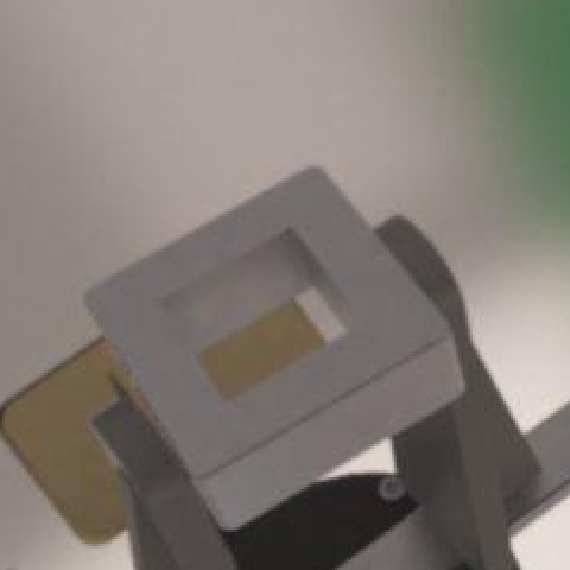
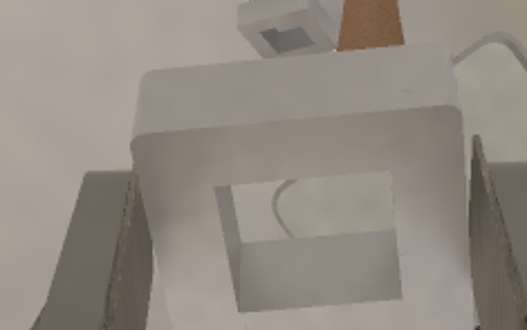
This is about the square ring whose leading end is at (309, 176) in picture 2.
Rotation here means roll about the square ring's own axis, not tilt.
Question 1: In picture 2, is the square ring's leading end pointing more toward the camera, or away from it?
away

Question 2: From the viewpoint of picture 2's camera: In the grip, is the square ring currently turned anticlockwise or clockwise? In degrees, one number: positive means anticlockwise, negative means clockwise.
+6

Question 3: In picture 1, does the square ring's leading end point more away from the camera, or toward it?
toward
